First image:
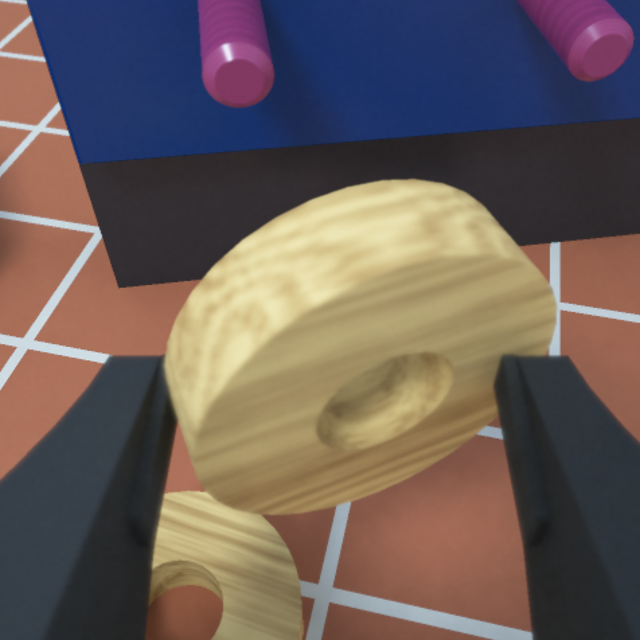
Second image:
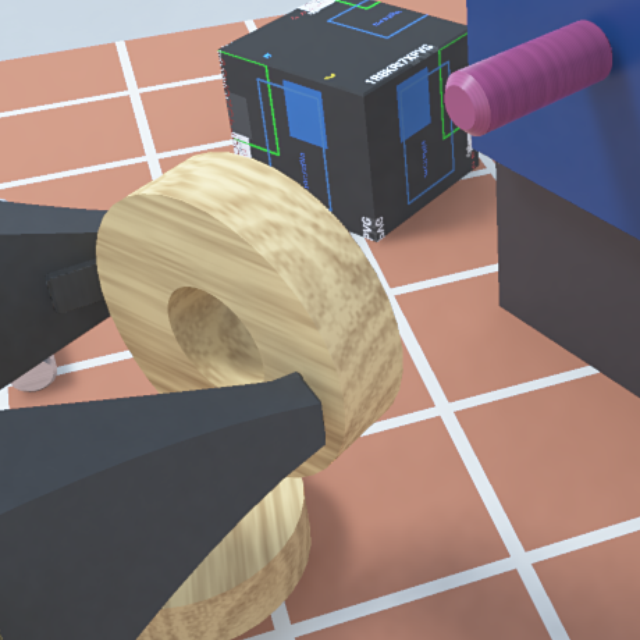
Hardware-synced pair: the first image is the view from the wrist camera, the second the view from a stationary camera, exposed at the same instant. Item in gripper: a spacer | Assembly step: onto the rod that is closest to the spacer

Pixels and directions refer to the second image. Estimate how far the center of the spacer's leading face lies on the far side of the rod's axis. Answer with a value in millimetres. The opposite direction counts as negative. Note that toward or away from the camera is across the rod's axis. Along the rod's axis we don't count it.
-1.3

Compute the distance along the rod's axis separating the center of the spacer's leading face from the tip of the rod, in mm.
46.6 mm

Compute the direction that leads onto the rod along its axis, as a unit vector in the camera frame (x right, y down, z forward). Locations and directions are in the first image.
[-0.16, -0.73, 0.66]

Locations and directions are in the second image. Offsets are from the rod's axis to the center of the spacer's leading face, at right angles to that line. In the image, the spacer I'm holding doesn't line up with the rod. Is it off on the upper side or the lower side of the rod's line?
lower

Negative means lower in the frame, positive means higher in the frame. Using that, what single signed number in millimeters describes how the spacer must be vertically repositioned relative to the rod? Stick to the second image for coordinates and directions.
+15.3 mm

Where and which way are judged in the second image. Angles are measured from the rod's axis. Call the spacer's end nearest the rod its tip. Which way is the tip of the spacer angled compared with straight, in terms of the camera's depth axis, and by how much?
Away from the camera, 11°

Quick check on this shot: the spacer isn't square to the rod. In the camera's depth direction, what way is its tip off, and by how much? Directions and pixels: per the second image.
Away from the camera, 11°

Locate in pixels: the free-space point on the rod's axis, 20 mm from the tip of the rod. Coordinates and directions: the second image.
(368, 147)

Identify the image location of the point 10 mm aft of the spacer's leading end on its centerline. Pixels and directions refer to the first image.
(374, 382)

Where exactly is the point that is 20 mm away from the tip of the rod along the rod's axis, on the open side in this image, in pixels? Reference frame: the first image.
(248, 151)

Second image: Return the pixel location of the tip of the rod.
(459, 107)

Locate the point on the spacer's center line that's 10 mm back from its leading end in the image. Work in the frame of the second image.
(231, 329)

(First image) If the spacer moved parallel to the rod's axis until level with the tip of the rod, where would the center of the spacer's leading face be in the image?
(301, 134)

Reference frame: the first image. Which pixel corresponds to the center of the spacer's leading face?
(344, 327)

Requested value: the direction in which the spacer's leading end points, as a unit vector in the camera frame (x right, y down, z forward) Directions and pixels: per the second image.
[0.56, -0.49, 0.67]

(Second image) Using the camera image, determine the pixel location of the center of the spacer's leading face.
(277, 295)

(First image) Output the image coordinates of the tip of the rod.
(239, 81)

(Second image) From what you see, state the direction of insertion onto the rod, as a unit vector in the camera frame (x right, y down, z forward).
[0.74, -0.40, 0.54]

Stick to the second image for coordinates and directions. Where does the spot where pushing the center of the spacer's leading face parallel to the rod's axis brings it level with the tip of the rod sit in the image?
(500, 184)

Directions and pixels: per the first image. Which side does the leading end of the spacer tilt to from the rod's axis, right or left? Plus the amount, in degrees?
Left, 14 deg
